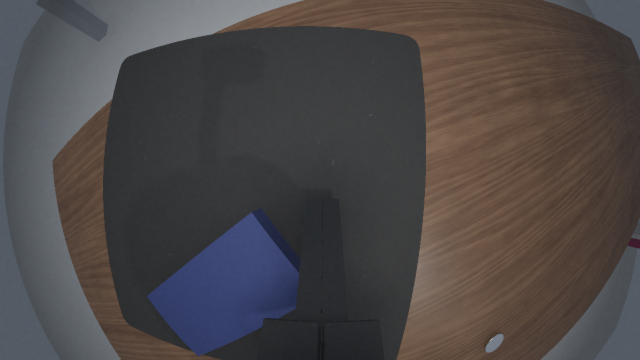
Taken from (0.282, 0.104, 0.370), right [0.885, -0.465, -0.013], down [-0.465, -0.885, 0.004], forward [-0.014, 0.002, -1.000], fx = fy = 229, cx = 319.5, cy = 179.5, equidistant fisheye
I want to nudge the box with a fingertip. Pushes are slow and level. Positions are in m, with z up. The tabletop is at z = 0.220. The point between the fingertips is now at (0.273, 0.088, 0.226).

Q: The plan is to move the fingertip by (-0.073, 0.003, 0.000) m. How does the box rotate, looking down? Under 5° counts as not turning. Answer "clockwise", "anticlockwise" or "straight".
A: anticlockwise

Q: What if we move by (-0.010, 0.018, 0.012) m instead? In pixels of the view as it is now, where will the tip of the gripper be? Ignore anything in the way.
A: (293, 193)

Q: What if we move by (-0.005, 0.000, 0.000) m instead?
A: (315, 213)

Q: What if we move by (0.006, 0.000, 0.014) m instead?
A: (332, 206)

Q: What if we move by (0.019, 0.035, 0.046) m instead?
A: (324, 130)

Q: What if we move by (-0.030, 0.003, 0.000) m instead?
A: (278, 225)

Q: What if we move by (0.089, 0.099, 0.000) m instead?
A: (366, 30)
